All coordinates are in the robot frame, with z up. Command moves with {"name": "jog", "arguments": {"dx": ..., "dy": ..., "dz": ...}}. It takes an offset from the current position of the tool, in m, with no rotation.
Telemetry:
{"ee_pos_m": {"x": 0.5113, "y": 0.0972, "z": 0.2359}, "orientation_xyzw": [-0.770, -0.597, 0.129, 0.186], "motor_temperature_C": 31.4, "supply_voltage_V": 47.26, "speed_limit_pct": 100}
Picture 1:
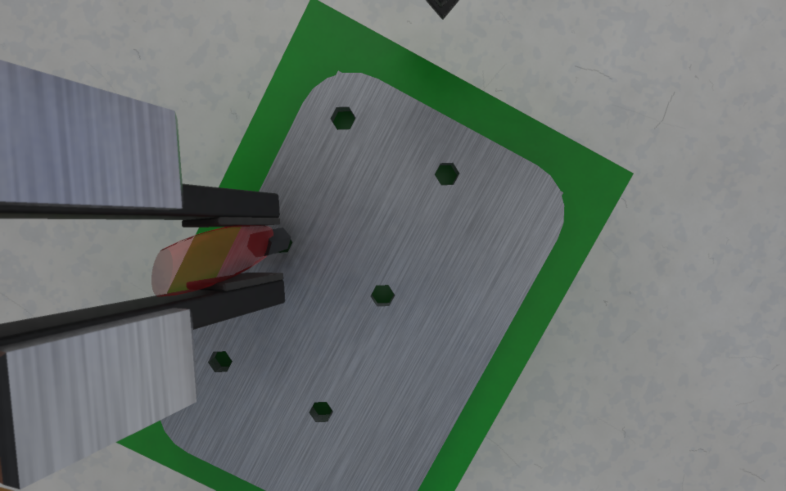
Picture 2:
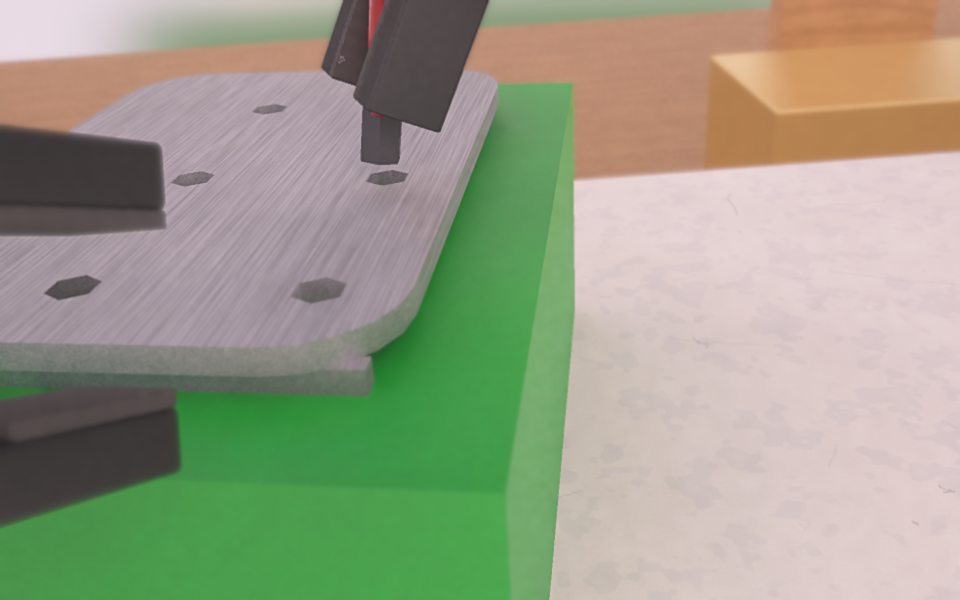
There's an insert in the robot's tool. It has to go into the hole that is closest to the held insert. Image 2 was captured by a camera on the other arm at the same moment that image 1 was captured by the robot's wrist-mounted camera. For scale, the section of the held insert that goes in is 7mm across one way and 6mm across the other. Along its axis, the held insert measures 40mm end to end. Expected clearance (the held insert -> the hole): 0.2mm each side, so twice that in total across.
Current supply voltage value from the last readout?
47.26 V
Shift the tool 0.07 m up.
{"name": "jog", "arguments": {"dx": 0.0000, "dy": 0.0000, "dz": 0.0700}}
